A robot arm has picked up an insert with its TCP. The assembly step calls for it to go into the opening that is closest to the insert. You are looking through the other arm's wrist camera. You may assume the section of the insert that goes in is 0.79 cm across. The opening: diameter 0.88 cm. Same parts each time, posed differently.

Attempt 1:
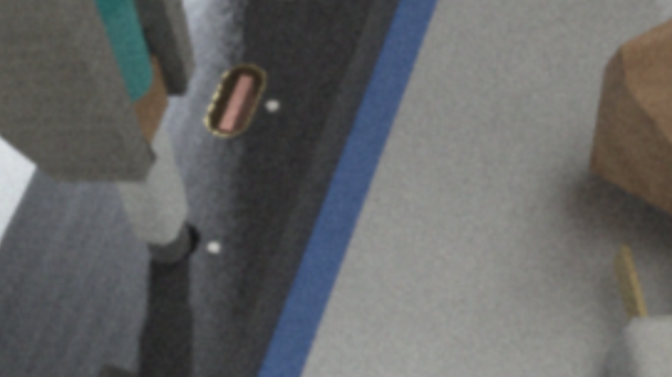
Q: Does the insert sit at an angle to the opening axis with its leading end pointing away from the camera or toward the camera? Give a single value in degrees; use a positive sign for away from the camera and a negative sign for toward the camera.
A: -2
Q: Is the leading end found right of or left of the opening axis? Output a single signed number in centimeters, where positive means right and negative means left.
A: -0.14
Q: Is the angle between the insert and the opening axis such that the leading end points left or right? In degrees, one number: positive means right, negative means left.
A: +4
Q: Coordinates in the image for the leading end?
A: (169, 246)

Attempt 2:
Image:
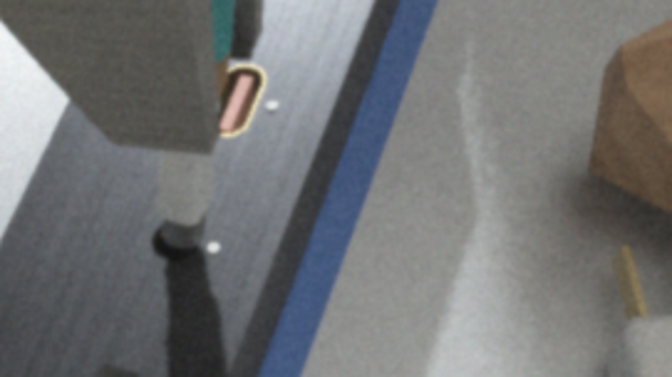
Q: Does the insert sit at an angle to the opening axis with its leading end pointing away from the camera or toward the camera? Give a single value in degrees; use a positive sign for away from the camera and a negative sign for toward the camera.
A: -5
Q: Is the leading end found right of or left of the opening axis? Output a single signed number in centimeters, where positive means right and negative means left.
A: +0.16
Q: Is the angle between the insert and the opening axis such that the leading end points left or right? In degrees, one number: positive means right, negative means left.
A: -10
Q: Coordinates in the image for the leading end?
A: (183, 233)

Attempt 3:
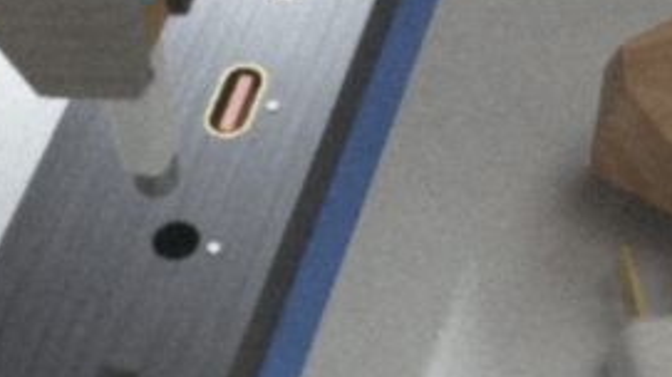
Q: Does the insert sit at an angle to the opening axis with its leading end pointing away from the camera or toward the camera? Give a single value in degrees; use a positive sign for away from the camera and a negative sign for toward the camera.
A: -1
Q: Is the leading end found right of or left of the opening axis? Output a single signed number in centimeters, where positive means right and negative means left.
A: -0.11
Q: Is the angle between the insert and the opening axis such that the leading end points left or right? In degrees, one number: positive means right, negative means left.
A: 0
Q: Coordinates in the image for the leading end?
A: (157, 180)
